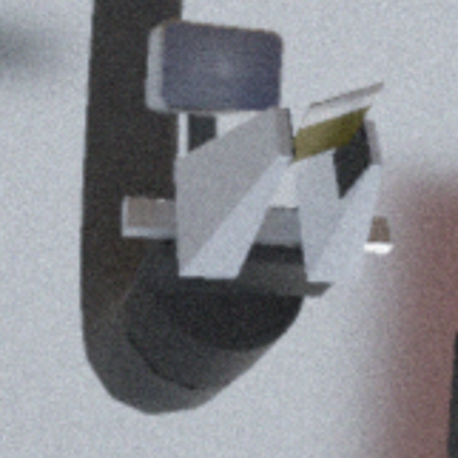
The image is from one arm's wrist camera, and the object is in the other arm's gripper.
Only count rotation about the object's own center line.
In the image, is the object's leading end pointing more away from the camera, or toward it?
toward
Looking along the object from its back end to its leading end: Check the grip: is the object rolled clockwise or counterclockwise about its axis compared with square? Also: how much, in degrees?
24° clockwise
